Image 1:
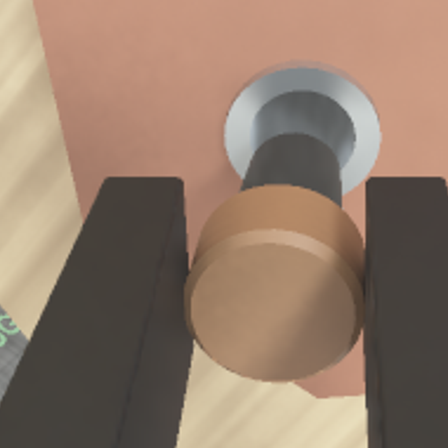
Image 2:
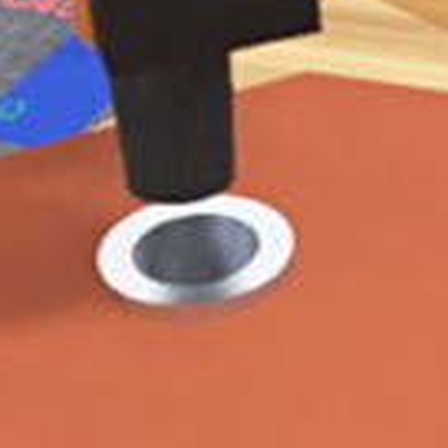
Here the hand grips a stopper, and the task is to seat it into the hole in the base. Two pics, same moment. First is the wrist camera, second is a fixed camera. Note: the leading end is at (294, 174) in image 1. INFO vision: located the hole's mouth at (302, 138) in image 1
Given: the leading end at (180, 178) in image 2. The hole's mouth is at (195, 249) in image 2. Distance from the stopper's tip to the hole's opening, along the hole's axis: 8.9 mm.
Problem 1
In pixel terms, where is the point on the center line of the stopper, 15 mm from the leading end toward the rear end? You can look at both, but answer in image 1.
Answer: (285, 236)
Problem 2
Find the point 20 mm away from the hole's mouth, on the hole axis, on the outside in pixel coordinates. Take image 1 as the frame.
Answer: (298, 218)
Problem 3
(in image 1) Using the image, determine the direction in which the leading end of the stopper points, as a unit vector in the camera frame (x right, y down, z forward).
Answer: [0.04, -0.37, 0.93]
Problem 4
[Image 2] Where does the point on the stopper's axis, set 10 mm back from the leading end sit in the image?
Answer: (172, 98)
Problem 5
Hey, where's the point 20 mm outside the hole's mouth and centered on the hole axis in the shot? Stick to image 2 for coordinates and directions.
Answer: (174, 95)
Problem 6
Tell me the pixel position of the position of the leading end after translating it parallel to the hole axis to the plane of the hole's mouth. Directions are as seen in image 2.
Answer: (190, 246)
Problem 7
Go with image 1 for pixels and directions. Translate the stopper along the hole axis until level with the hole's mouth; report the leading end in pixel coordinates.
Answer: (296, 140)
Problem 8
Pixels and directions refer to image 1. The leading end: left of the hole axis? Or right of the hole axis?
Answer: left
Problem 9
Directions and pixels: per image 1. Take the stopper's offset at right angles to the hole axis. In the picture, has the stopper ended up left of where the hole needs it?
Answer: Yes
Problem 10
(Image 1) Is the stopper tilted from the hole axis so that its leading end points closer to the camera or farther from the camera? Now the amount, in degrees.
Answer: 2 degrees farther
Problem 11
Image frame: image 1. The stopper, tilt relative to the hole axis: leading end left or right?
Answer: right
